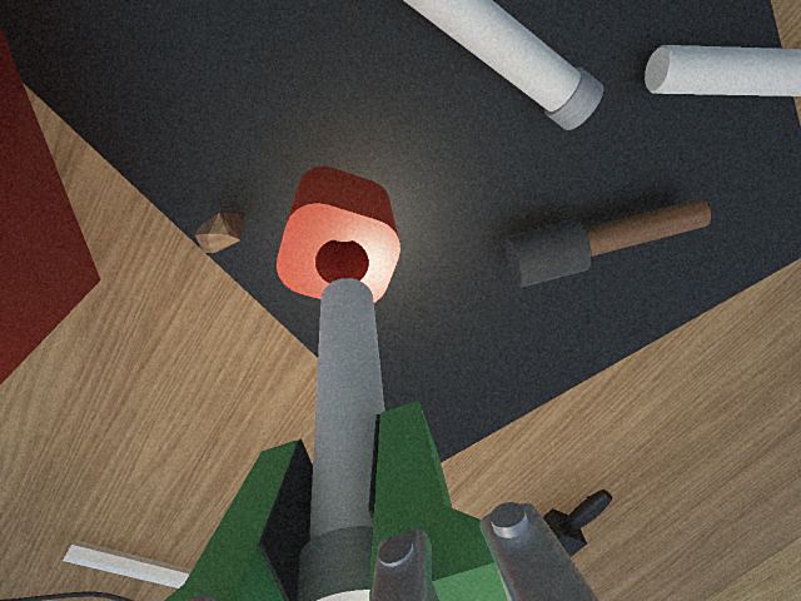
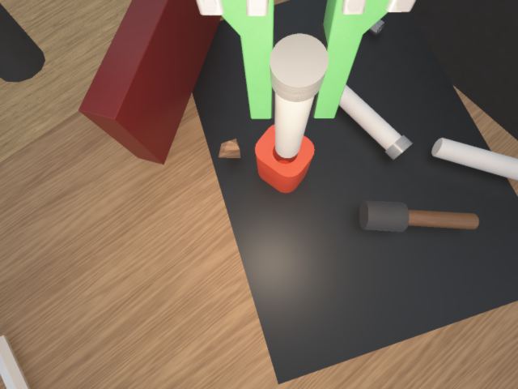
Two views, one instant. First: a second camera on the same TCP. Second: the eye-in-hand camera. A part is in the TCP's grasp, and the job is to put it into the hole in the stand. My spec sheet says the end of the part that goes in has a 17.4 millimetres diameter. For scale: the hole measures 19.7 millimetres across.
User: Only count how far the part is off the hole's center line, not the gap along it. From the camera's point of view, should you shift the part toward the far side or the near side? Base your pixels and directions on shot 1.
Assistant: The near side
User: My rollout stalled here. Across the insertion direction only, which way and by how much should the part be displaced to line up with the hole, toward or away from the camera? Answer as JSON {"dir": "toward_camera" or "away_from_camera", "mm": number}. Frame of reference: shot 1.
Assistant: {"dir": "toward_camera", "mm": 3.7}
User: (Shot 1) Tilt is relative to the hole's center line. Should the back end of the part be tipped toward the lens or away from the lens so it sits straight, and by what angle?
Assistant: Toward the lens, 6°
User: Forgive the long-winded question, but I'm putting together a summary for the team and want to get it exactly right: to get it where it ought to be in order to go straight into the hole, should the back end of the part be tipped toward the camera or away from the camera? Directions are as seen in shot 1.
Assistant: Toward
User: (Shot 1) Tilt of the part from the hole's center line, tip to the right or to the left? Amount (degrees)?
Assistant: 1° left
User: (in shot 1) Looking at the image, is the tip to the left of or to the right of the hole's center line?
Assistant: Right
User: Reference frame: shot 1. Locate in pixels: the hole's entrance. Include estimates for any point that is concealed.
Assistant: [342, 263]
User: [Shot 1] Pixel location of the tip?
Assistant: [347, 298]
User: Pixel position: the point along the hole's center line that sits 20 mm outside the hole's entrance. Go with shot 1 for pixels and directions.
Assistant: [341, 289]
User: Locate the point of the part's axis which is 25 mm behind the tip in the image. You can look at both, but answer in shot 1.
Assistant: [348, 347]
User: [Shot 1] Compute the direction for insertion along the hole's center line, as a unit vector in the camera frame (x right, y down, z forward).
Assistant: [-0.10, -0.50, 0.86]
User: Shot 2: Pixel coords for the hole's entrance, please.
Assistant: [285, 151]
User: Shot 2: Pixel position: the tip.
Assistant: [287, 146]
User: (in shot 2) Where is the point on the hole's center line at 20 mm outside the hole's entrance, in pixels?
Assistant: [286, 140]
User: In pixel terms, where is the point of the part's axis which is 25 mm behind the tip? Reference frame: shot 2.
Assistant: [289, 133]
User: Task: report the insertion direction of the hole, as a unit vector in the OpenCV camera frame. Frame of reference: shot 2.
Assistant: [0.04, 0.25, 0.97]
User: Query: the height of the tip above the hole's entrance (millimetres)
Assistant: 19.3
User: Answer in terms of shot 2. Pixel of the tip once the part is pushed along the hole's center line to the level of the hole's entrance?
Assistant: [285, 157]
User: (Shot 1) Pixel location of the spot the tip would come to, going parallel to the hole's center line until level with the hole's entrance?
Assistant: [347, 272]
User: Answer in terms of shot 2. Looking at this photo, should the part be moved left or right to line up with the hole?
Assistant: It should be moved left.
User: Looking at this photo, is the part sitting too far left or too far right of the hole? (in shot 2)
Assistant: It's sitting too far right.
